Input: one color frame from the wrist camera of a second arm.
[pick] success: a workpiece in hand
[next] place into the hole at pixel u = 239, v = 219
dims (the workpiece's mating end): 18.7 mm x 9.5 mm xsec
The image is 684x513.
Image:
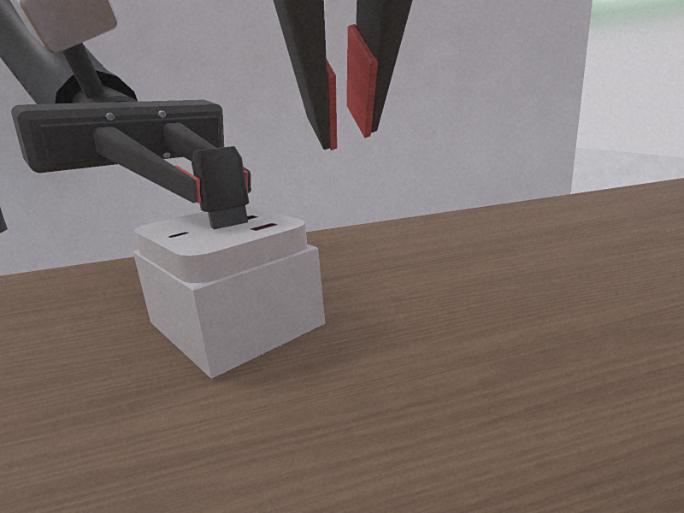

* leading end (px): (228, 224)
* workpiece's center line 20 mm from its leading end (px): (221, 187)
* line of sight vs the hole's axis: 77 degrees
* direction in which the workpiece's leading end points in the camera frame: [0.10, 0.95, 0.30]
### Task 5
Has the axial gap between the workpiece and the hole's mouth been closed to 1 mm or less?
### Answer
yes
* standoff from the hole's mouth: 0.4 mm
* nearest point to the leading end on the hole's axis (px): (239, 218)
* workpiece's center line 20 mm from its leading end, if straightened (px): (222, 187)
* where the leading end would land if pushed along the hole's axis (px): (228, 225)
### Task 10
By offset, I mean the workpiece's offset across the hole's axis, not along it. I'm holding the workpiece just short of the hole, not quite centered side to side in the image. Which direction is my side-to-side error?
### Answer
Leftward.
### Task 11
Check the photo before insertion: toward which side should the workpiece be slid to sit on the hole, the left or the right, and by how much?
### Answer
The right, 6.1 mm
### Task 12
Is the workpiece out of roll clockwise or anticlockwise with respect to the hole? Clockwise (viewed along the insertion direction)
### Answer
clockwise
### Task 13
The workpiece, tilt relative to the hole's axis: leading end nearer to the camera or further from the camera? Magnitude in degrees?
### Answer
nearer, 2 degrees
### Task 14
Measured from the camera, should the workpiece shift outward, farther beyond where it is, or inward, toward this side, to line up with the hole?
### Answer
Outward
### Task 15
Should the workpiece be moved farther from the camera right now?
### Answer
Yes
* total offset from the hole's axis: 11.7 mm
